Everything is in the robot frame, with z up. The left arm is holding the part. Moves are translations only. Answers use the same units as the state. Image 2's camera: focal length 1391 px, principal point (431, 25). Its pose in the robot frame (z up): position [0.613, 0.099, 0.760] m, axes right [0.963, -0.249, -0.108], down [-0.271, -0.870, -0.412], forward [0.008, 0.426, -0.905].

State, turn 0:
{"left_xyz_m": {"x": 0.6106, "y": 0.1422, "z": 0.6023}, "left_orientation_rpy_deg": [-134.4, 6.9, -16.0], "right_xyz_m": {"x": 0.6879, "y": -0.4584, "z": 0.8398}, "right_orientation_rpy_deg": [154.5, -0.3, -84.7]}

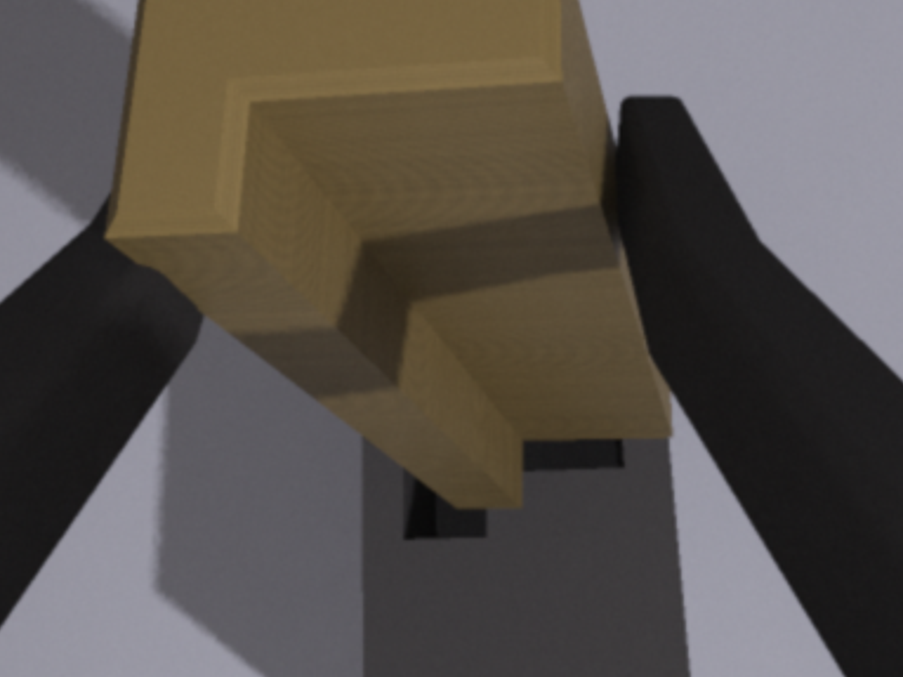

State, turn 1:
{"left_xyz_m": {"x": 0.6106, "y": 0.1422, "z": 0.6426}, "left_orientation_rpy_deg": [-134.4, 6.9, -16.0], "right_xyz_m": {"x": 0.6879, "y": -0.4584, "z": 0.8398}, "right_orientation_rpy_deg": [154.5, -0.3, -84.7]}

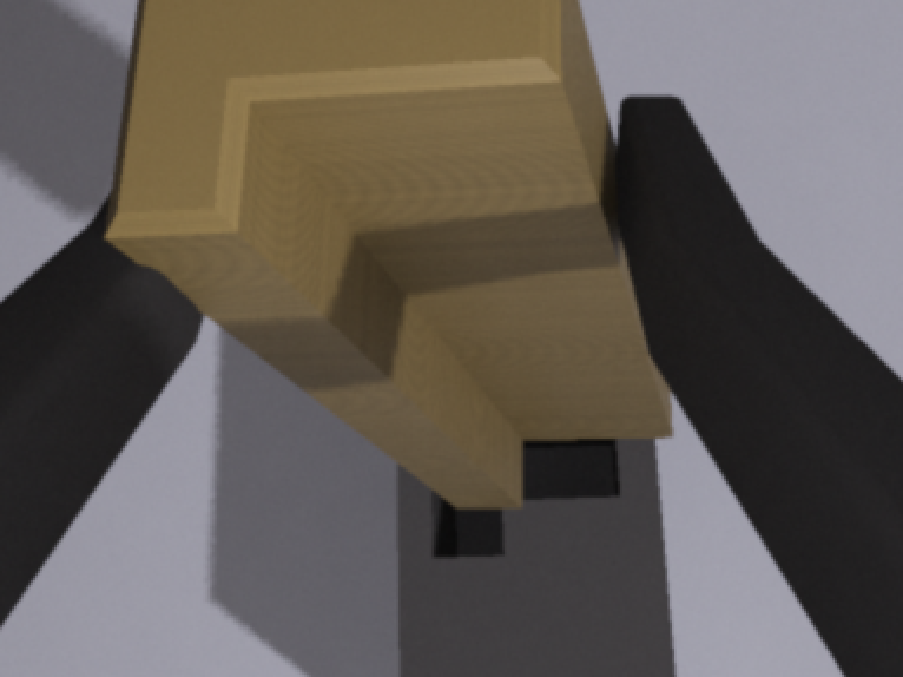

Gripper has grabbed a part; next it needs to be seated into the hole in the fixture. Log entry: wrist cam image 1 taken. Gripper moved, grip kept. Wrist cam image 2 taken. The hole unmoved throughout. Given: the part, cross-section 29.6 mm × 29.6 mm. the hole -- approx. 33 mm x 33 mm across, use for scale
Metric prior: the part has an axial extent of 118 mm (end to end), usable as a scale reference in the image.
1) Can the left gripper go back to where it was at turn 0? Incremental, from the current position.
{"x": 0.0000, "y": 0.0000, "z": -0.0403}
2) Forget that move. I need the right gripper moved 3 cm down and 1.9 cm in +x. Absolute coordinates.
{"x": 0.7069, "y": -0.4584, "z": 0.8098}
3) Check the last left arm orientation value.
[-134.4, 6.9, -16.0]
